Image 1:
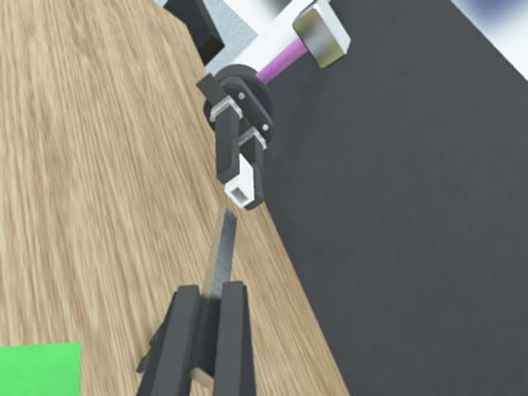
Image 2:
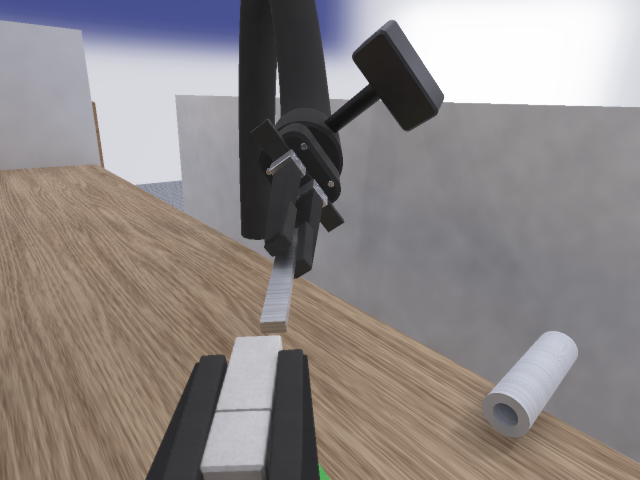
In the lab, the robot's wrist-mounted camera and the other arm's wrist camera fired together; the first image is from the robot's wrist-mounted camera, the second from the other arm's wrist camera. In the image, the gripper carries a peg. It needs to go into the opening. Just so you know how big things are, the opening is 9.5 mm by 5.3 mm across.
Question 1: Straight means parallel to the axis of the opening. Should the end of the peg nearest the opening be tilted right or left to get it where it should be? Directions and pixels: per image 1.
left

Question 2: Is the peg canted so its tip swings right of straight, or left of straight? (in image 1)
Right

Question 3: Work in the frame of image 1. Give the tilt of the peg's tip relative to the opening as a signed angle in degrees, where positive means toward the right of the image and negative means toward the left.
+2°

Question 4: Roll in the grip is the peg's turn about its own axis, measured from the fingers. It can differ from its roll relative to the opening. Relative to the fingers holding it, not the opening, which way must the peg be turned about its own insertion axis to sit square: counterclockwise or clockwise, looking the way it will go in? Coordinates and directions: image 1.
Clockwise

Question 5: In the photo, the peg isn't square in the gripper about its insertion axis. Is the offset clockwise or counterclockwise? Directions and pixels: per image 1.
Counterclockwise

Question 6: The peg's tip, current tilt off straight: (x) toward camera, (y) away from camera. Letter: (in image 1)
x

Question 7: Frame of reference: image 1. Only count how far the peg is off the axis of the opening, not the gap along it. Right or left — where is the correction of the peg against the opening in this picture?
Right

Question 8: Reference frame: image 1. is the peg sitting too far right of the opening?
no

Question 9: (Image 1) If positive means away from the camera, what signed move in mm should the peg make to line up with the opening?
-2.4 mm
